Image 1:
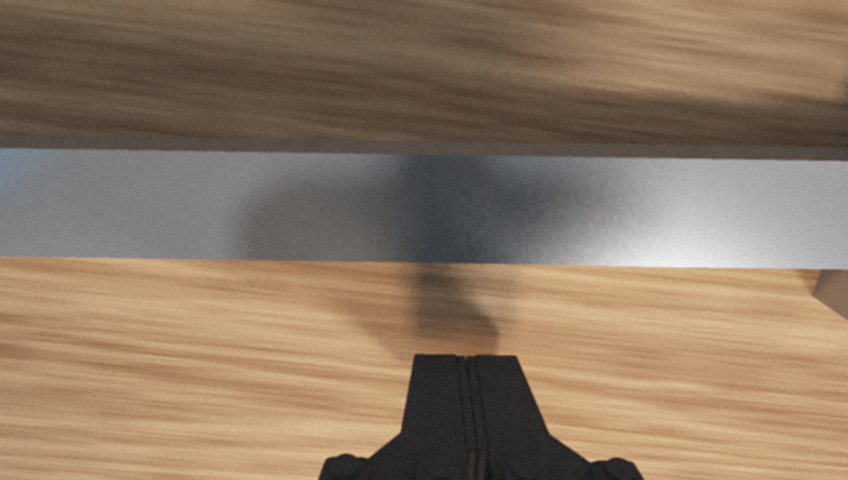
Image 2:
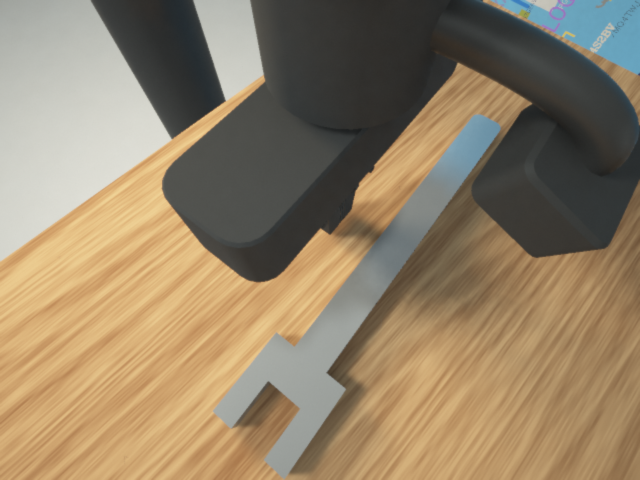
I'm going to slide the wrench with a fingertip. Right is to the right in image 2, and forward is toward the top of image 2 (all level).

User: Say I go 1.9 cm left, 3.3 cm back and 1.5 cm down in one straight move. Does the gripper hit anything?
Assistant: Yes.
